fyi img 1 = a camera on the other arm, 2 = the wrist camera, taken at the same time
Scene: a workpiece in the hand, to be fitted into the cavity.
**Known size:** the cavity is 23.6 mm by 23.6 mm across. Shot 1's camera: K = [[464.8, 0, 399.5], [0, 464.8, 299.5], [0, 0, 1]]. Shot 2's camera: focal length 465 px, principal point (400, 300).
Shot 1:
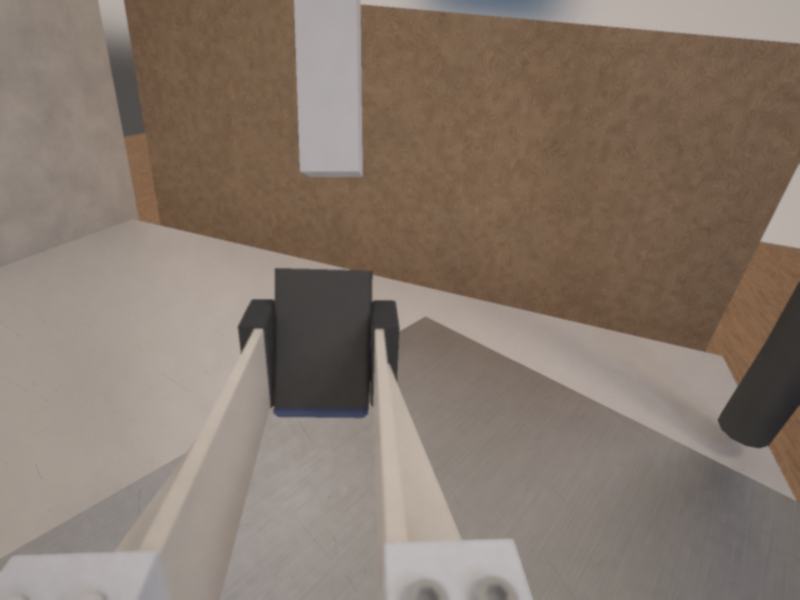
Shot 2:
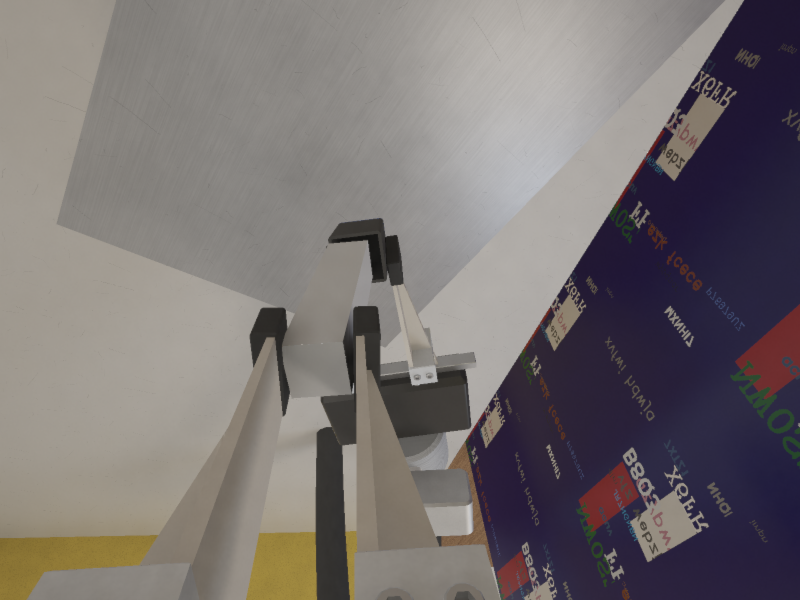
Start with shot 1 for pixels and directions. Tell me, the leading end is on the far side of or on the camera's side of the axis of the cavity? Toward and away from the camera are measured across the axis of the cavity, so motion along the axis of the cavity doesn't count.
far side
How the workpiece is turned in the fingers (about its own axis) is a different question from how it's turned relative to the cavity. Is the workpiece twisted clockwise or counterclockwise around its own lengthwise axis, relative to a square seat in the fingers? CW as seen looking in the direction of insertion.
counterclockwise
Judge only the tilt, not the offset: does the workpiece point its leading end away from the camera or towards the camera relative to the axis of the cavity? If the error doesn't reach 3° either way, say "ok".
away
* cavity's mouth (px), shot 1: (328, 269)
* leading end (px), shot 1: (333, 174)
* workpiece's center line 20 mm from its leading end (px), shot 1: (331, 106)
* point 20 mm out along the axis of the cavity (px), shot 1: (329, 202)
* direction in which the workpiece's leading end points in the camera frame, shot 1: [0.00, 0.99, 0.17]
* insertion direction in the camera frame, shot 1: [-0.03, 1.00, 0.06]
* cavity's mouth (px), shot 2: (357, 259)
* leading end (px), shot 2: (350, 260)
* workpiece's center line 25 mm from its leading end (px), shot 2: (343, 282)
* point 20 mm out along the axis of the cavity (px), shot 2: (354, 269)
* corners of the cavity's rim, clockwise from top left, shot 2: (331, 239), (377, 233), (384, 278), (338, 284)
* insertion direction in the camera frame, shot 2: [0.00, -0.32, 0.95]
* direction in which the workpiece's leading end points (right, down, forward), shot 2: [0.01, -0.43, 0.90]
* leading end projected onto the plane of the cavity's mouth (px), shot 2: (356, 246)
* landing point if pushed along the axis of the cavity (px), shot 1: (331, 269)
